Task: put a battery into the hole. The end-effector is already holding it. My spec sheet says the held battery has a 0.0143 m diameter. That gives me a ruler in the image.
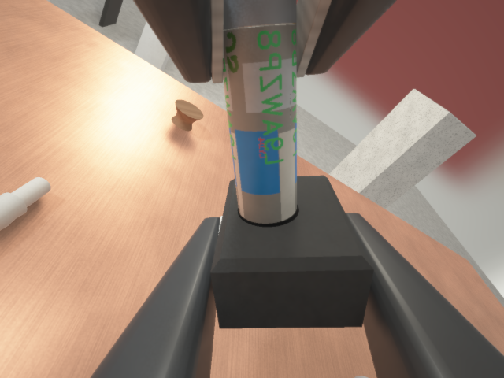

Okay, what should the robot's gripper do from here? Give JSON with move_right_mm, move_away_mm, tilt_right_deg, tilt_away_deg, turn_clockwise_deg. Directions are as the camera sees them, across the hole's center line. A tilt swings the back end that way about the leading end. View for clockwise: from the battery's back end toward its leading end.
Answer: {"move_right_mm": 0.1, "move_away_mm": 0.0, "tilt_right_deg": 2, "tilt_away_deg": 0, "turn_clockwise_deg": 0}

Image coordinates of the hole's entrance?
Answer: (268, 209)

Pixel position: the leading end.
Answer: (267, 207)

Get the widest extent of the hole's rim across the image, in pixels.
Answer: 62 px

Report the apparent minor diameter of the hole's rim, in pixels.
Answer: 33 px

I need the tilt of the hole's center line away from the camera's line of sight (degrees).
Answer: 58°

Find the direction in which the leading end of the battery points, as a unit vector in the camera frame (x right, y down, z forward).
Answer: [0.08, 0.88, 0.47]

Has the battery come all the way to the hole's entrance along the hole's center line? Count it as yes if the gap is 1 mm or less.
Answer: yes

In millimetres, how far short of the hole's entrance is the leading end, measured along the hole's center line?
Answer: 0 mm

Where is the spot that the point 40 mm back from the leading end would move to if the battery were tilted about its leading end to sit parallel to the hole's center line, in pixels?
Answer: (262, 18)

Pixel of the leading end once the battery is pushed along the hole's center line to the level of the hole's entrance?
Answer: (267, 209)
